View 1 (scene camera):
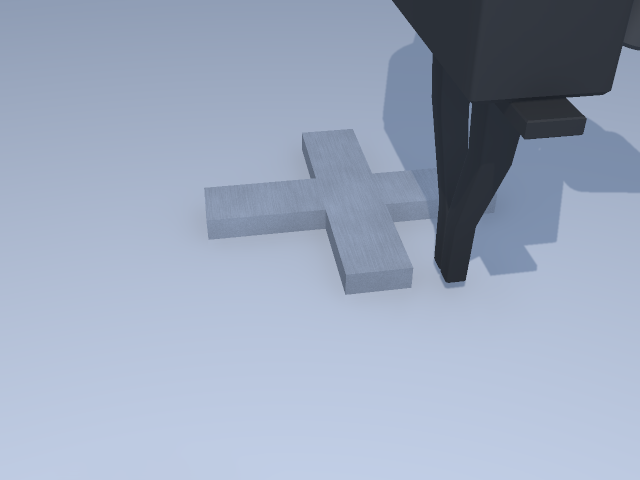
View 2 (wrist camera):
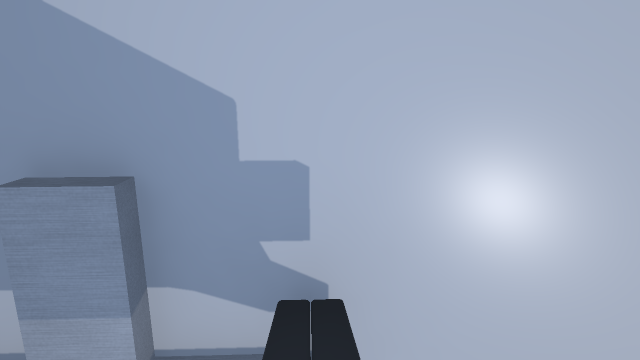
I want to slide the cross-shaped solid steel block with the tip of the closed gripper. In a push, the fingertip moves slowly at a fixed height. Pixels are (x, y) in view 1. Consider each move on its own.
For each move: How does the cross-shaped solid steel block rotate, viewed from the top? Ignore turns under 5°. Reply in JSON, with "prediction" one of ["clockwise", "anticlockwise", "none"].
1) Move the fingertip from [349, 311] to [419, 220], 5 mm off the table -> {"prediction": "anticlockwise"}
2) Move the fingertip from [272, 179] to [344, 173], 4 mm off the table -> {"prediction": "clockwise"}
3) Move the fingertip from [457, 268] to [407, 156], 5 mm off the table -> {"prediction": "anticlockwise"}
